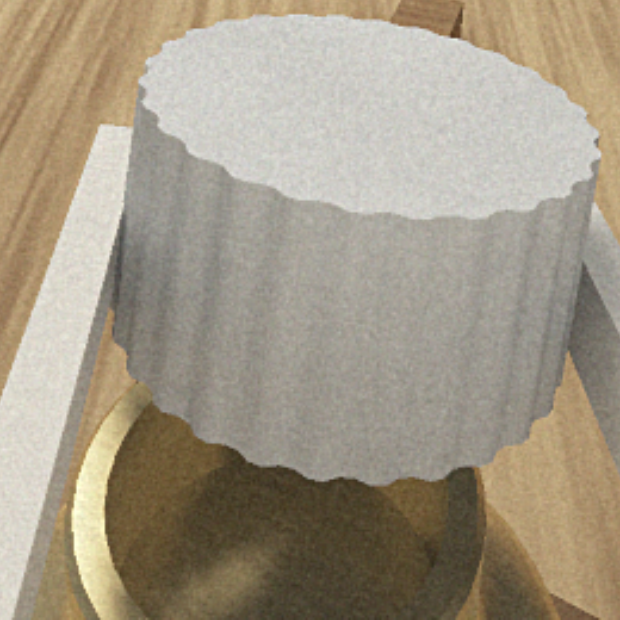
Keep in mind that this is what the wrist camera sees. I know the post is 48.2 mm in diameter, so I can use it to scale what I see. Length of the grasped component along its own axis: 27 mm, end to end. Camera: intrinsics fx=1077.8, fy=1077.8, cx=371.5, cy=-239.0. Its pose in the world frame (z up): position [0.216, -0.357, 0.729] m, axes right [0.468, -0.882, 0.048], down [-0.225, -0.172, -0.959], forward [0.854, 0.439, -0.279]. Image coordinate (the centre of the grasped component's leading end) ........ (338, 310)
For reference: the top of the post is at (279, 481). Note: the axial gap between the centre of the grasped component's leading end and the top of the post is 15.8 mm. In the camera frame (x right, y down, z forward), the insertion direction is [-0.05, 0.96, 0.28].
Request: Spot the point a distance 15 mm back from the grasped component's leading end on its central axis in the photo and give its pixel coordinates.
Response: (356, 193)
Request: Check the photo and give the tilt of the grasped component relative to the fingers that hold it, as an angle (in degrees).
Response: 90
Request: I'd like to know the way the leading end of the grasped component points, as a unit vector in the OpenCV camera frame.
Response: [-0.14, 0.98, 0.10]
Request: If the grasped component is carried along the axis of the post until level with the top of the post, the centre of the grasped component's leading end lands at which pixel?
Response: (333, 414)
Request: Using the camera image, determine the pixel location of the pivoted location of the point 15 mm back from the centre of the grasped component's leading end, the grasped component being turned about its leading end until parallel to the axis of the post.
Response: (343, 205)
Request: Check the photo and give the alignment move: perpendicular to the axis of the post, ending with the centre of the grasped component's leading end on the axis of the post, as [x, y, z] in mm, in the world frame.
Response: [-11.1, 0.9, 0.0]
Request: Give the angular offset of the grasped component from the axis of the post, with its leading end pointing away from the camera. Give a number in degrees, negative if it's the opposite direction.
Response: -10
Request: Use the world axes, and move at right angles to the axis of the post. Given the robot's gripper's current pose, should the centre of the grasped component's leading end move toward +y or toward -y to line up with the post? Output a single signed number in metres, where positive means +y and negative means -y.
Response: 0.0009
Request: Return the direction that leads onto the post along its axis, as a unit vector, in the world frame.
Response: [0.00, 0.00, -1.00]
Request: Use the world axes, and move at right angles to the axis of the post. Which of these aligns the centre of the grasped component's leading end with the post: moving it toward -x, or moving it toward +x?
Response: -x
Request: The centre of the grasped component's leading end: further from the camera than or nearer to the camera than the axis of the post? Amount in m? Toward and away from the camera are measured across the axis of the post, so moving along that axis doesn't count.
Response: 0.0092 m further
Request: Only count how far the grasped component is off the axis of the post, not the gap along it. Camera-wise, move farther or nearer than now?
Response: Nearer
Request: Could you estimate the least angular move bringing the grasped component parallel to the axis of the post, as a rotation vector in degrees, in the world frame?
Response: [0, -12, 0]
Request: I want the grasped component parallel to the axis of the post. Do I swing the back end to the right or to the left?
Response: left
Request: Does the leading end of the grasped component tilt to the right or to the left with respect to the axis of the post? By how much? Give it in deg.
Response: 6° left
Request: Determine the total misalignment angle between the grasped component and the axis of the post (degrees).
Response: 12
